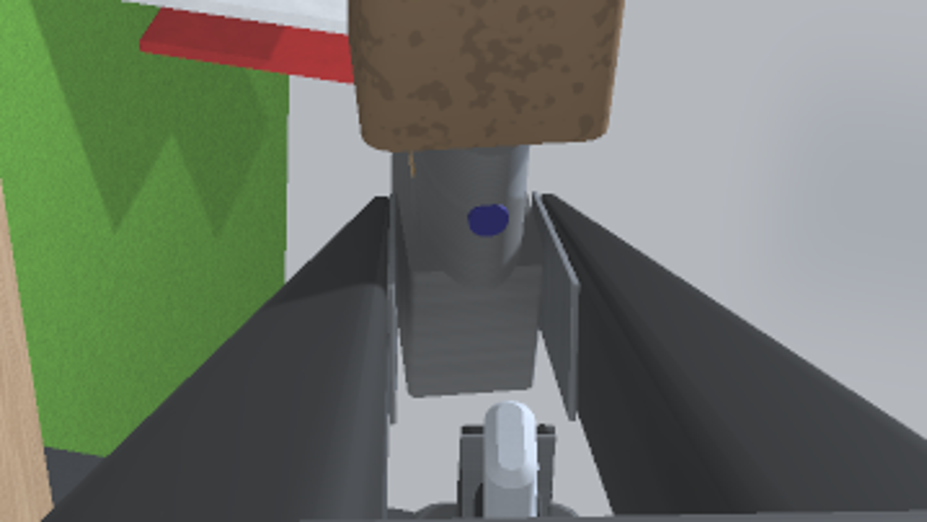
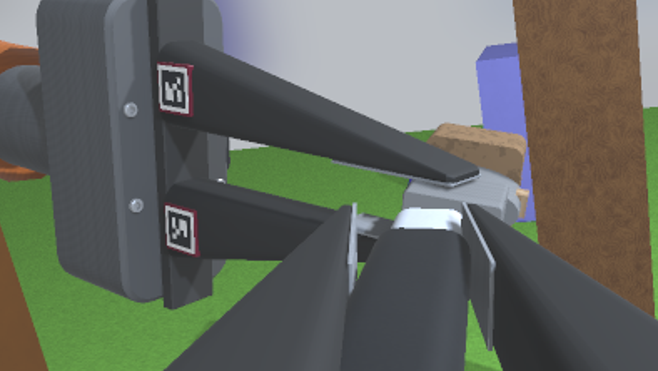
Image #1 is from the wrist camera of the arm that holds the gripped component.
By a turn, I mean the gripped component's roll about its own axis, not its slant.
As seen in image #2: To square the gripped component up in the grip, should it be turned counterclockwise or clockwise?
Counterclockwise
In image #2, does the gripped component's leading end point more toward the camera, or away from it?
Toward
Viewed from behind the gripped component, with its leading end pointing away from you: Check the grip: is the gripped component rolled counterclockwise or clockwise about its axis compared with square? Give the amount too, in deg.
Counterclockwise, 5.5 deg
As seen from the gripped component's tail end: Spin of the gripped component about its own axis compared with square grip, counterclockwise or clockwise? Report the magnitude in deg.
Counterclockwise, 5.5 deg
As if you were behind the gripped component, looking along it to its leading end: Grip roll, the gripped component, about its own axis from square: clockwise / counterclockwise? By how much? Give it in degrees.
Counterclockwise, 5.5 deg
